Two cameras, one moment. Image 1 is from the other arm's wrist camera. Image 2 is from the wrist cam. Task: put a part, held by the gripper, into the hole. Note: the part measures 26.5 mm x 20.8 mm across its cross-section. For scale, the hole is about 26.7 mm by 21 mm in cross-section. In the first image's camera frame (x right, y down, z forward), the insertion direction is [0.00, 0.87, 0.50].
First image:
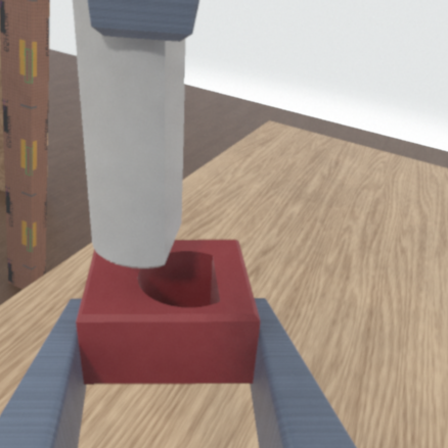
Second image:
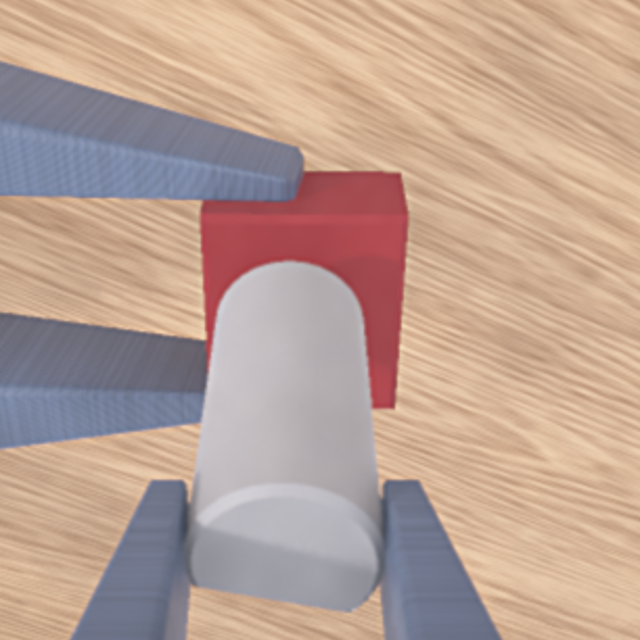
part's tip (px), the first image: (144, 242)
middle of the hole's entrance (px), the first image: (187, 276)
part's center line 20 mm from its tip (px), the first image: (143, 169)
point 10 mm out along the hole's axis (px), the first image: (188, 244)
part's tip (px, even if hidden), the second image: (289, 323)
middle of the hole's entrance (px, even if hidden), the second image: (291, 343)
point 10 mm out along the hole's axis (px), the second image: (290, 371)
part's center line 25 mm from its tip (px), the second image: (287, 404)
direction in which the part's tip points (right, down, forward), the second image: [0.04, -0.54, 0.84]
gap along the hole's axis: 11 mm
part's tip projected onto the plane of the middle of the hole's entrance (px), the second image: (290, 294)
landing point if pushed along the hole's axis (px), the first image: (145, 277)

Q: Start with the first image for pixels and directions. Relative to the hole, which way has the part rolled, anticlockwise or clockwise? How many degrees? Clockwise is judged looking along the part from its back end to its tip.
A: 12 deg clockwise

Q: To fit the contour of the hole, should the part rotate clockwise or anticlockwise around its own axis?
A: anticlockwise

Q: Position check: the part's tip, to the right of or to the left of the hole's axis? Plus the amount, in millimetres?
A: 11 mm left

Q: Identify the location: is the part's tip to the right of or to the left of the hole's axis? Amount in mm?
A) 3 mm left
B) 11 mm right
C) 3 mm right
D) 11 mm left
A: D

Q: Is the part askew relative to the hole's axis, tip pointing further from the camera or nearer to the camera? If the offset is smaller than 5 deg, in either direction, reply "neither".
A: neither
